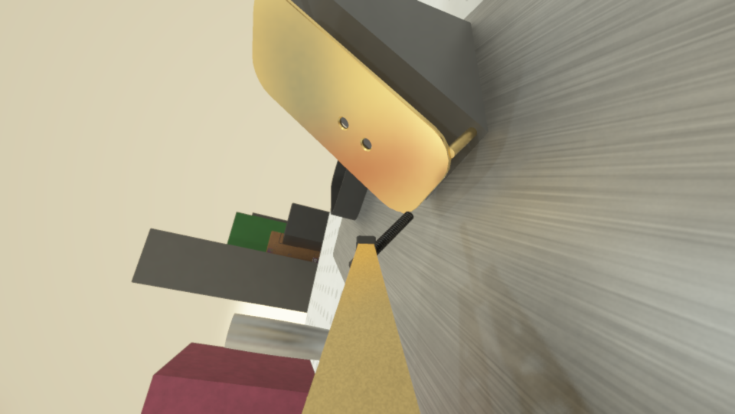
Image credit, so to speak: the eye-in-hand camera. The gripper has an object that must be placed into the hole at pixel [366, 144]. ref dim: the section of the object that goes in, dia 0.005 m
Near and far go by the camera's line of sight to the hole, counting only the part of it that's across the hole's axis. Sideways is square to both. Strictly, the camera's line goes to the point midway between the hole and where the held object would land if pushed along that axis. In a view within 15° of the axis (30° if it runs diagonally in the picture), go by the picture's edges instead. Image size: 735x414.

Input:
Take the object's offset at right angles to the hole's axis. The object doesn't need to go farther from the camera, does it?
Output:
Yes, it does.
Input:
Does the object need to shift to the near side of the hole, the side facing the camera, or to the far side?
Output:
far
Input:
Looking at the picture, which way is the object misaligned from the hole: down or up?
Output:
Down
